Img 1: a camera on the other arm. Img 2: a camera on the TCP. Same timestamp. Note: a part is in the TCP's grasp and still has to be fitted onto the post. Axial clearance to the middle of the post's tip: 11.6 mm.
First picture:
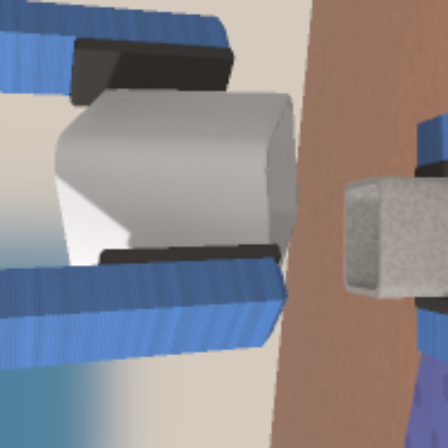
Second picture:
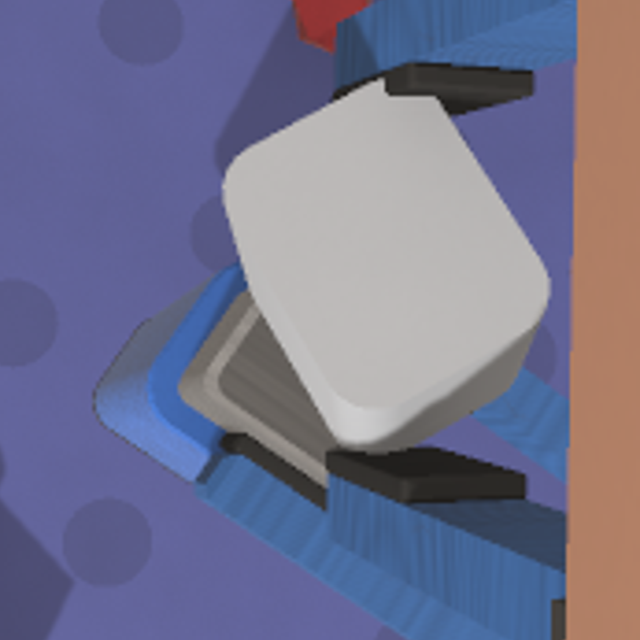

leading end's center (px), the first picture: (283, 184)
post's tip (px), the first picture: (361, 237)
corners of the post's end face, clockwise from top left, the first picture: (343, 183), (381, 174), (381, 299), (343, 290)
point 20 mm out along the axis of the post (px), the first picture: (225, 237)
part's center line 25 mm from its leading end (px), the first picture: (110, 181)
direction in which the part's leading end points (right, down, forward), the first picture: [1.00, 0.02, 0.05]
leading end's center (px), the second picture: (383, 318)
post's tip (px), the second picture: (321, 381)
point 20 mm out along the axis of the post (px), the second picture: (364, 375)
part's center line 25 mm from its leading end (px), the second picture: (384, 245)
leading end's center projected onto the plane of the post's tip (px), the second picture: (356, 325)
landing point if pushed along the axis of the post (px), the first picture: (360, 186)
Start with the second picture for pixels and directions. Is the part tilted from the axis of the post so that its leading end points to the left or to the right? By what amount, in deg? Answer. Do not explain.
right, 14°
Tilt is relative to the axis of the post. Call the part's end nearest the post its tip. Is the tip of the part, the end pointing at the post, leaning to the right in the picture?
Yes
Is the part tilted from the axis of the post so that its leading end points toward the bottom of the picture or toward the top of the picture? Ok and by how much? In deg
down, 11°
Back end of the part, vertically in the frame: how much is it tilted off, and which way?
11°, up
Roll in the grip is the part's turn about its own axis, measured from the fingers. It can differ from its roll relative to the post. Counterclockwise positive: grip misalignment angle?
+31°
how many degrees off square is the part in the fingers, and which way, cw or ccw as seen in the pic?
31° ccw
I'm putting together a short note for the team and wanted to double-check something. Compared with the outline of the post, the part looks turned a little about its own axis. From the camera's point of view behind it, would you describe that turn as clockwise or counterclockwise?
Clockwise
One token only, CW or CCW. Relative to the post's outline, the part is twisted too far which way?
CW
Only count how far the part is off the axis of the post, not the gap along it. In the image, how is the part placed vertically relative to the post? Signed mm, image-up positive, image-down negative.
+6.4 mm
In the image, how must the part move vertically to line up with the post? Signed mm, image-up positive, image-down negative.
-6.4 mm
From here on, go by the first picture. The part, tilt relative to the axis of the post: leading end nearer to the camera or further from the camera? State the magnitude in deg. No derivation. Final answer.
nearer, 18°
